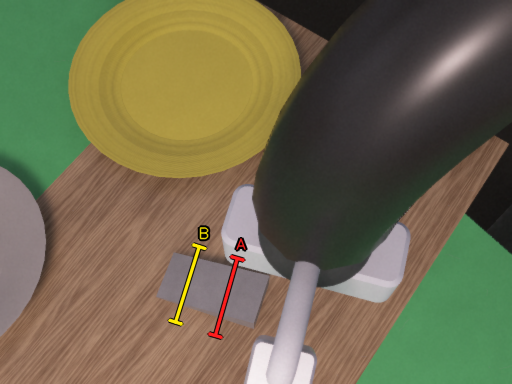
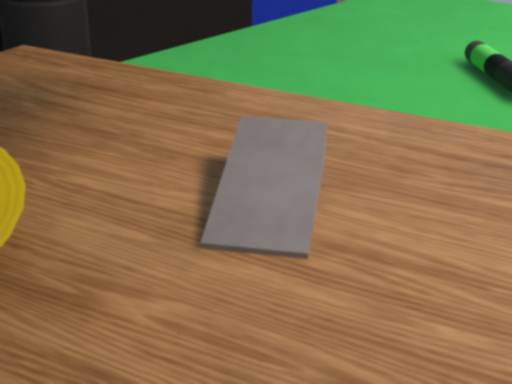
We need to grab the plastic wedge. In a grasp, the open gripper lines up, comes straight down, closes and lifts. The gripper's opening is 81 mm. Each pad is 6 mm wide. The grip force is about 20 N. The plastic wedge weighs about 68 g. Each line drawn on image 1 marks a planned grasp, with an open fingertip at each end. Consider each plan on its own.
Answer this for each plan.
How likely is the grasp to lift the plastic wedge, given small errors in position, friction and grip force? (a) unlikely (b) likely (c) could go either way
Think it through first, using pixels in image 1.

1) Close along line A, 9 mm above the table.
Open fingertips: (215, 335) and (237, 258)
Way in: clear.
The fingers overlap it by 10 mm from their tips.
Width at the pads: 49 mm
Once gripped, the pads press on it head-on.
Weight: about 68 g
Center of mass: (225, 292), 3 mm horizontally from the middle of where it's gripped
The pads can hold that.
Answer: b

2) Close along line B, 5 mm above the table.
Open fingertips: (175, 322) and (199, 246)
Way in: clear.
The fingers overlap it by 4 mm from their tips.
Width at the pads: 49 mm
Once gripped, the pads press on it head-on.
Weight: about 68 g
Center of mass: (225, 292), 40 mm horizontally from the middle of where it's gripped
The pads can hold that.
Answer: b
